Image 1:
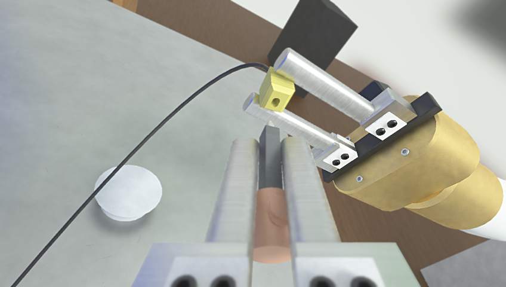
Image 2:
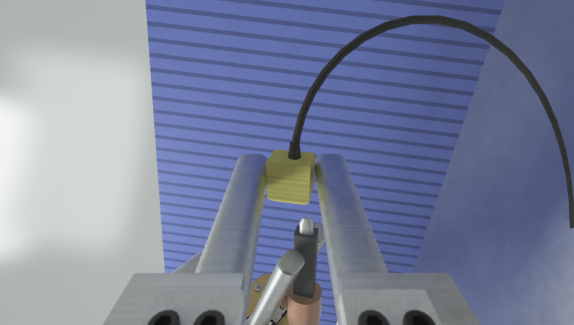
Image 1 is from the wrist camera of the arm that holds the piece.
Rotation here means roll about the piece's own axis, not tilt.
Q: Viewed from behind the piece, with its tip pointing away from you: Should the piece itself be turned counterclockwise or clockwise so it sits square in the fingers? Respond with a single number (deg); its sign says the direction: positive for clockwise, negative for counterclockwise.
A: -20.9
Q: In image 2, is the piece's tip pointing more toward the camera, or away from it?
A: Toward
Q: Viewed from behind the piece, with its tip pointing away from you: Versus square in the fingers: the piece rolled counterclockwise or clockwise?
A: Clockwise
